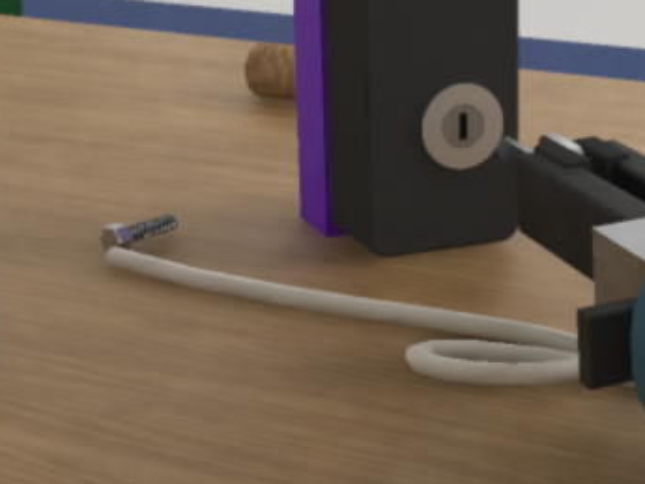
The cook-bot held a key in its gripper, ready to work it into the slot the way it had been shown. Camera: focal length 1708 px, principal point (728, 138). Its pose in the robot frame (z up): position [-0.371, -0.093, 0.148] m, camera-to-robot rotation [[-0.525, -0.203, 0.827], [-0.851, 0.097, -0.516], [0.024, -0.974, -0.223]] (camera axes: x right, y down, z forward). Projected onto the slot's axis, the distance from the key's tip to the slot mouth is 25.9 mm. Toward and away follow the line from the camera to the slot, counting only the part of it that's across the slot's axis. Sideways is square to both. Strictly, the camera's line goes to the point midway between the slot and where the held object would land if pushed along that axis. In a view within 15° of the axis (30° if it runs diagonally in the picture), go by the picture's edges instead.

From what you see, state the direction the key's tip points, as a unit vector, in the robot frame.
[1.00, -0.04, 0.01]

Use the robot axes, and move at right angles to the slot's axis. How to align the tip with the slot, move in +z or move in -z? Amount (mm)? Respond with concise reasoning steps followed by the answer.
Move down in the image ≈ -0.6 mm, along [0.00, 0.50, -0.87]
Move away from the camera ≈ -0.8 mm, along [0.00, -0.87, -0.50]
z: -0.6 × -0.87 + -0.8 × -0.5 = 0.9 mm
=> 0.9 mm +z

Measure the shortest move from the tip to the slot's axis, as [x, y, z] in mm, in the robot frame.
[0.0, 0.4, 0.9]

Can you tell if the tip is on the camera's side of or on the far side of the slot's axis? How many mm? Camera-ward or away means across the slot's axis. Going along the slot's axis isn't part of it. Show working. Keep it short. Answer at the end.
Tip at (501, 147), slot at (463, 126)
Gap along the axis ≈ 25.9 mm
Pushed straight in, it lands at (464, 129)
Its miss has a component of 2.4 px away from the camera
Scale that way ≈ 3.11 px/mm
Offset = 2.4 / 3.11 = 0.8 mm
=> 0.8 mm to the far side

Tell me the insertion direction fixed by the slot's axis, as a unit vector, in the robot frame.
[1.00, 0.00, 0.00]

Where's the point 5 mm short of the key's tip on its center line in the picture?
(508, 151)

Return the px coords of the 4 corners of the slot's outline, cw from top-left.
(458, 113), (467, 112), (467, 139), (459, 140)

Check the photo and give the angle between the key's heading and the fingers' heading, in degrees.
0

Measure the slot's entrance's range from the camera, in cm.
50.3 cm
